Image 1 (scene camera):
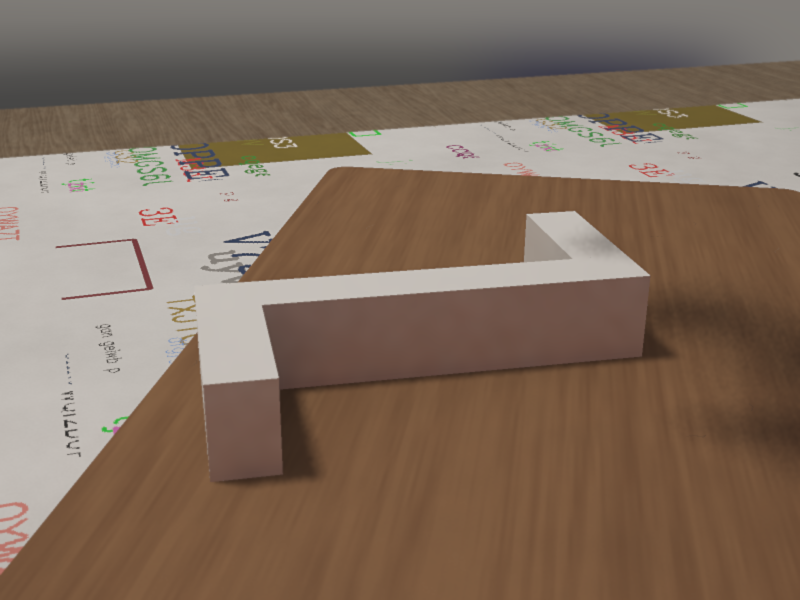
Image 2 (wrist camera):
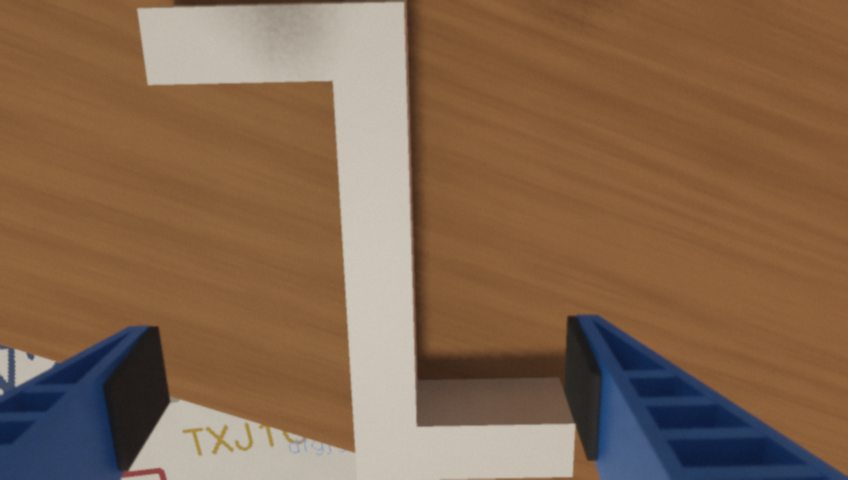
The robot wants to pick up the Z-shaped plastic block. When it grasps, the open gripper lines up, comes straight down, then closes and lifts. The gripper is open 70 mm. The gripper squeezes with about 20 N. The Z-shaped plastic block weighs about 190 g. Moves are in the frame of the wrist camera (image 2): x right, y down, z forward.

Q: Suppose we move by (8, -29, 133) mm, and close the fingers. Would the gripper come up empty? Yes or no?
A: No

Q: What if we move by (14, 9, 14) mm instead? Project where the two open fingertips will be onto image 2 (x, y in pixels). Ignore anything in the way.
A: (263, 398) and (623, 389)

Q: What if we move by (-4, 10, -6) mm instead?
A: (130, 429) and (549, 419)

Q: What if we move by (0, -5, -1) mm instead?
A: (163, 335) and (566, 325)

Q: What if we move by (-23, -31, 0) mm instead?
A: (35, 189) and (434, 178)
